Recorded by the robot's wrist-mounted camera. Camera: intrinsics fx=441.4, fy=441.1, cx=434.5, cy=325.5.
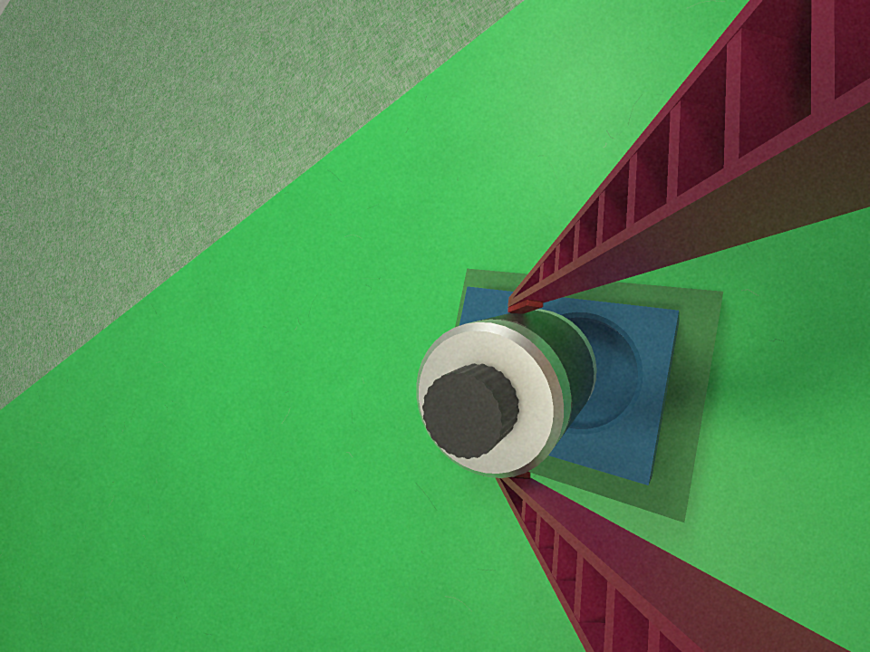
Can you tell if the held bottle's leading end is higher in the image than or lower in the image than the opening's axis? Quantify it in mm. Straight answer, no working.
0 mm
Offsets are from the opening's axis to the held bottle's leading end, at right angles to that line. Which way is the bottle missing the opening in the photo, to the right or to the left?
It's missing it to the left.
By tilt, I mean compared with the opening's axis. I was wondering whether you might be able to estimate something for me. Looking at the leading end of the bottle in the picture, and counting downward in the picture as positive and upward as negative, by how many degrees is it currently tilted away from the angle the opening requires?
-15°
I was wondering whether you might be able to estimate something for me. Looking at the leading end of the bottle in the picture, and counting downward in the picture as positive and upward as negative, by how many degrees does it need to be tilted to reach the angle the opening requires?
+15°
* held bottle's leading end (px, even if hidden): (536, 366)
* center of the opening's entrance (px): (575, 371)
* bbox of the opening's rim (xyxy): [521, 316, 637, 429]
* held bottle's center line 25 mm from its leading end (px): (513, 381)
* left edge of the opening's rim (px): (521, 373)
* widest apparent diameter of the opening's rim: 116 px
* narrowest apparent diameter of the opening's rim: 112 px
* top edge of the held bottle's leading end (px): (530, 314)
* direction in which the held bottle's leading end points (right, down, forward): [0.49, -0.11, 0.87]
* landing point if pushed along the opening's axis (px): (562, 372)
